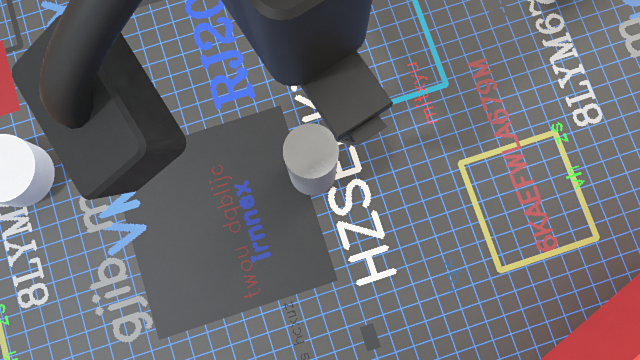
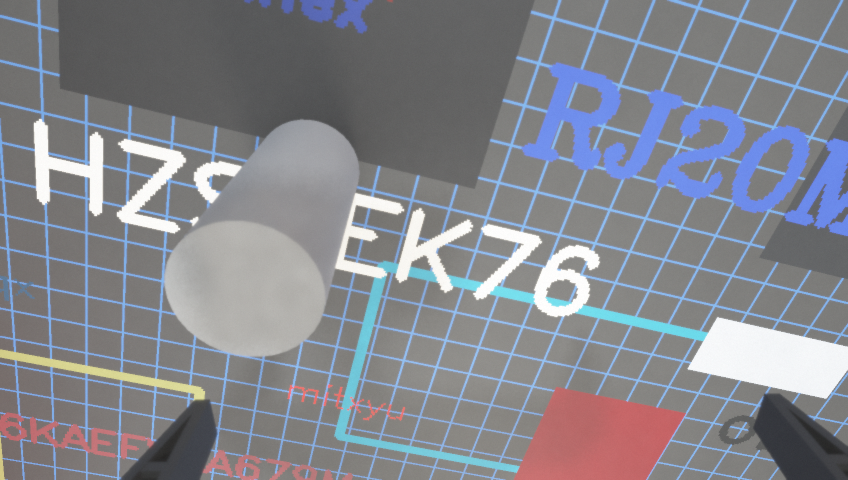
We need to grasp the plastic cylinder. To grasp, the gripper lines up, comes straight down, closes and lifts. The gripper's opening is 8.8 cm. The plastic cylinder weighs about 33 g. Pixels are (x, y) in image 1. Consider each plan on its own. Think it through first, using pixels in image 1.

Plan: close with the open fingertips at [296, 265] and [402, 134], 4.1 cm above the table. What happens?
Way in: clear.
Between the pads: nothing. They close 1.1 cm to the side of it.
Answer: The fingers miss it, and close on air.

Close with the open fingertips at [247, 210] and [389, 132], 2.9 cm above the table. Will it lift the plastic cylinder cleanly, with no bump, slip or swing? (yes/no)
Way in: clear.
The fingers overlap it by 3.4 cm from their tips.
Width at the pads: 2.6 cm
Once gripped, the pads press on it about 5° from head-on.
Weight: about 33 g
Center of mass: [311, 162], 0.5 cm horizontally from the middle of where it's gripped
The pads can hold that.
Answer: yes
